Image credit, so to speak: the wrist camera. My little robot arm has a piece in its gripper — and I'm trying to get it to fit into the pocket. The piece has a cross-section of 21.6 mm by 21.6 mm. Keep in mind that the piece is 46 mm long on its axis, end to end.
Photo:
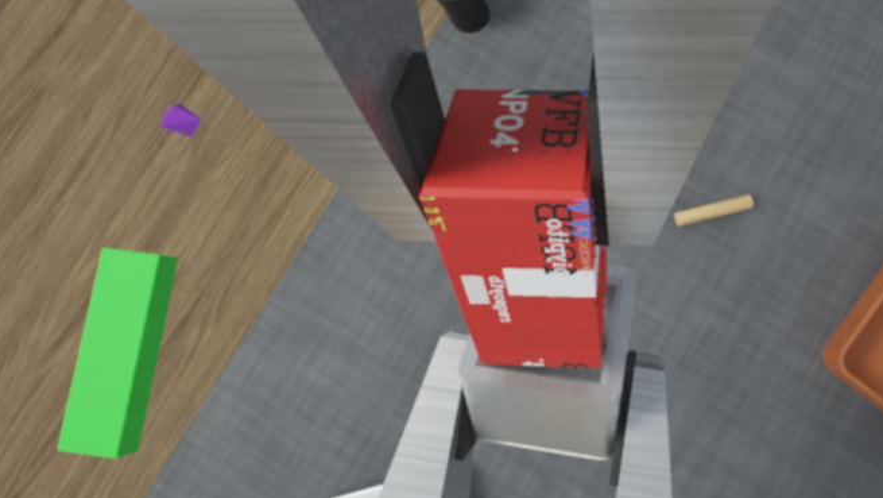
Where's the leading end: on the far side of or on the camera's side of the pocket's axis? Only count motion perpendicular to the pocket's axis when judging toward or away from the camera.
Camera's side

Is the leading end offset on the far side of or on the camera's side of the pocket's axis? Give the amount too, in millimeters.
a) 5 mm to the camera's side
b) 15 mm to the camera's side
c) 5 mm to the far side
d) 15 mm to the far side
a

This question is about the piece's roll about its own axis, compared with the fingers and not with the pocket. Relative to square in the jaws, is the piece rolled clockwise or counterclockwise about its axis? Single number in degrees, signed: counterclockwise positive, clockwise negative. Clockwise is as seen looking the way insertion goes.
0

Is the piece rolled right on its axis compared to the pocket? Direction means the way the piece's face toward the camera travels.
Yes

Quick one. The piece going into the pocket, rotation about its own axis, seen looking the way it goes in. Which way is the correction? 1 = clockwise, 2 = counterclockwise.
1

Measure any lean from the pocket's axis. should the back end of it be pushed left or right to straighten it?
right

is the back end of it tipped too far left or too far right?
left

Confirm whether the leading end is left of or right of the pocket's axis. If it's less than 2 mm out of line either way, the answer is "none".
none

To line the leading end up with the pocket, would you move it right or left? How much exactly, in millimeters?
1 mm right

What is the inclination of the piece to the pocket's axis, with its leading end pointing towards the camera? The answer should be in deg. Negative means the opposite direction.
0

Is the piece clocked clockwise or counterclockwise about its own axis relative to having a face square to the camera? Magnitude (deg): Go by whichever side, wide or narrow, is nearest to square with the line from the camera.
15 degrees clockwise
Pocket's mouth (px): [553, 319]
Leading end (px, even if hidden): [547, 316]
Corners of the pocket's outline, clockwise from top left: [512, 266], [616, 282], [600, 378], [483, 360]
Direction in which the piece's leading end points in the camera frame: [0.03, 0.65, 0.76]
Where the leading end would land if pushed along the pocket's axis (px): [548, 340]
